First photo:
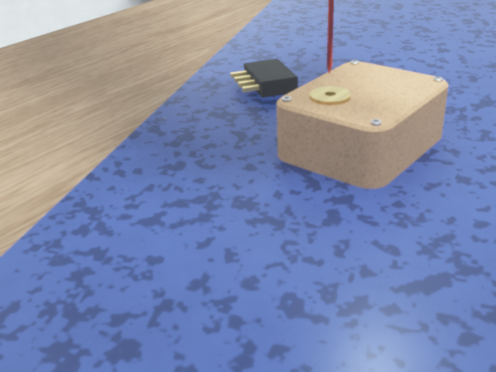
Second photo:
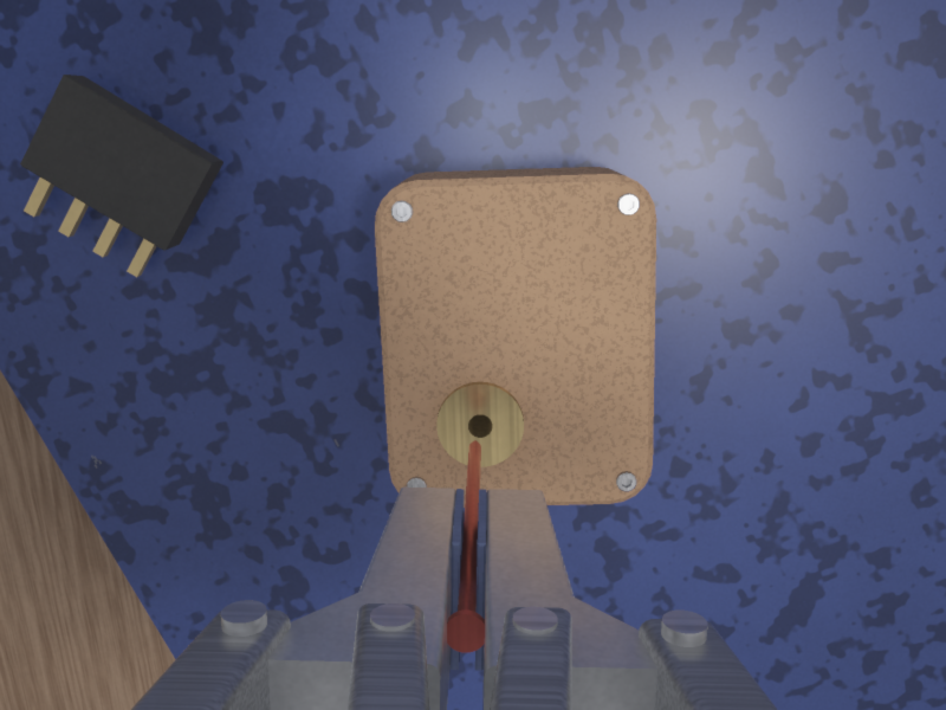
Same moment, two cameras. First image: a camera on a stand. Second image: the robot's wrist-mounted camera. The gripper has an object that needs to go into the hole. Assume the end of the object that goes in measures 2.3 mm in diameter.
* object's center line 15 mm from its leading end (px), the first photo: (330, 37)
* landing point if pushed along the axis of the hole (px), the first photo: (328, 93)
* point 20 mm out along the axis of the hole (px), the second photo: (478, 463)
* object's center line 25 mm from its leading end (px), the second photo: (472, 494)
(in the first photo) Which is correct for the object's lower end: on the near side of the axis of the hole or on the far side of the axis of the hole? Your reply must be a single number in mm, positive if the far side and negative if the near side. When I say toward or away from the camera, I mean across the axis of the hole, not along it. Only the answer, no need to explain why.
0.5
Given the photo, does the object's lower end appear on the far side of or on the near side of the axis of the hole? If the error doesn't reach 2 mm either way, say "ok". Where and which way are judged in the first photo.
ok
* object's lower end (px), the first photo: (329, 73)
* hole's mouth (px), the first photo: (330, 93)
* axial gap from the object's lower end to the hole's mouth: 8.6 mm
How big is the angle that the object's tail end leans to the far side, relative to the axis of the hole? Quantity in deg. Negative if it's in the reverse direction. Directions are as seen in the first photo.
0.2
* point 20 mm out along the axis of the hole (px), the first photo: (331, 46)
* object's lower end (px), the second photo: (475, 441)
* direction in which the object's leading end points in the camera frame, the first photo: [0.04, 0.86, 0.50]
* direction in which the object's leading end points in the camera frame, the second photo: [0.02, -0.25, 0.97]
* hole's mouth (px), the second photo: (480, 426)
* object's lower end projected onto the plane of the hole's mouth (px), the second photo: (476, 425)
